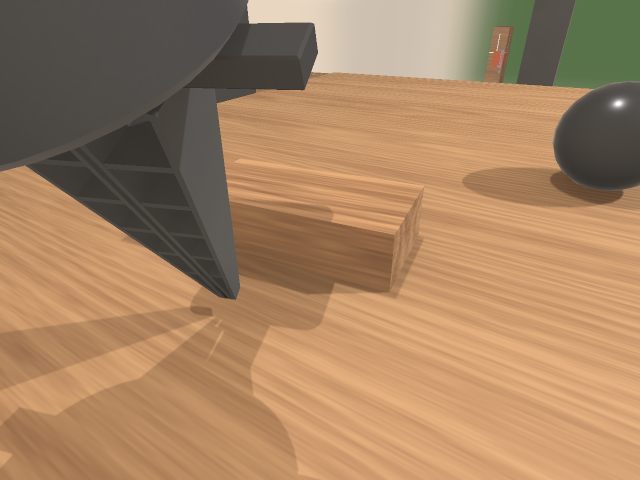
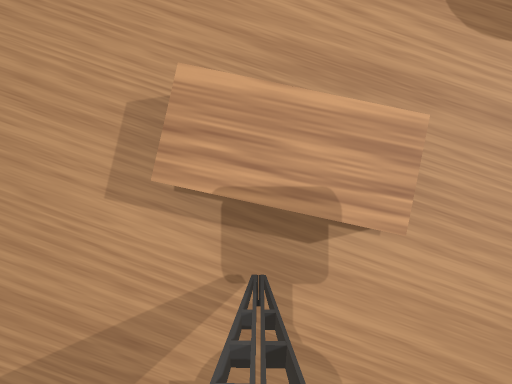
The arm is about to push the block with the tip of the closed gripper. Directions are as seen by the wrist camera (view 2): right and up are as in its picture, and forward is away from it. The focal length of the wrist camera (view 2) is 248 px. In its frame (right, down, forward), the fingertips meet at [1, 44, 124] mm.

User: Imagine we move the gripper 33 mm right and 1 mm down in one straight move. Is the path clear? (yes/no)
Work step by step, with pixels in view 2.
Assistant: Path of the gripper's tip: [258, 279] to [324, 280]
Height above the table: 9 mm to 9 mm
Nothing is in the way.
Answer: yes
